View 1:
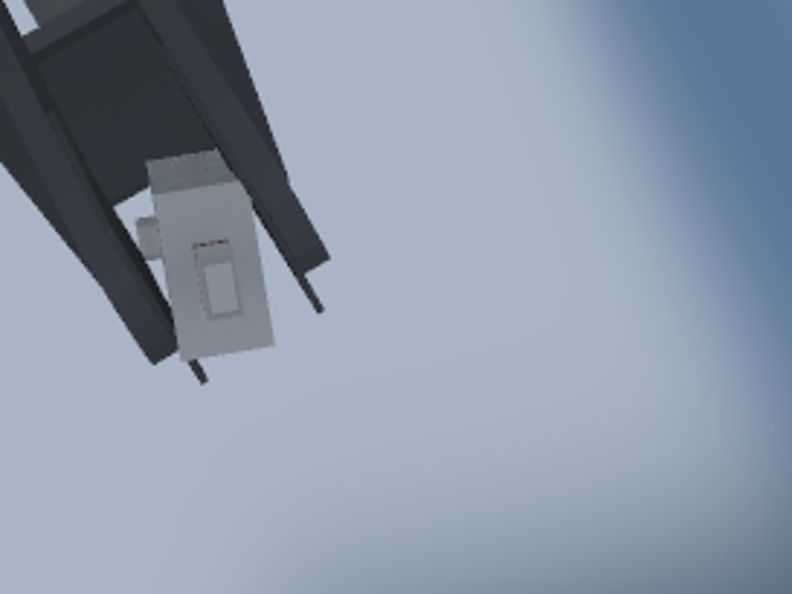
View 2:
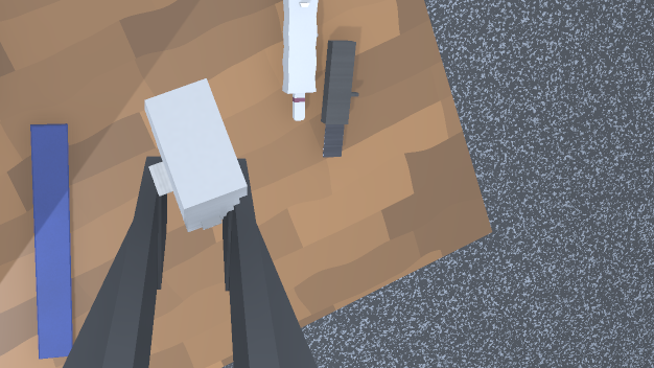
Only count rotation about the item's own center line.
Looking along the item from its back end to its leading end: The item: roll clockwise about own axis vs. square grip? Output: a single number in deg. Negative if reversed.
-21.4
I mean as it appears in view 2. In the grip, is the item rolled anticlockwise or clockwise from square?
Anticlockwise
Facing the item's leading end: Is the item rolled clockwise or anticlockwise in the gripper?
Clockwise
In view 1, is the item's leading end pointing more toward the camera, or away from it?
Toward
